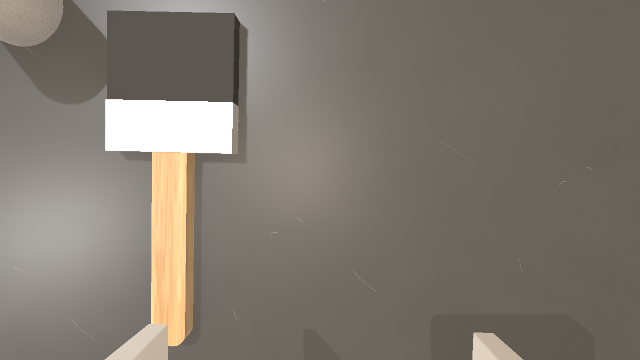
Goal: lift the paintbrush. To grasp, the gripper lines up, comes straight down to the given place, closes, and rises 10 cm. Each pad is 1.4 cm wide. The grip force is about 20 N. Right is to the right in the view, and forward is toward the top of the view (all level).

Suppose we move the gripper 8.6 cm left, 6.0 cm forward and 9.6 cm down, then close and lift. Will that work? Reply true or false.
true
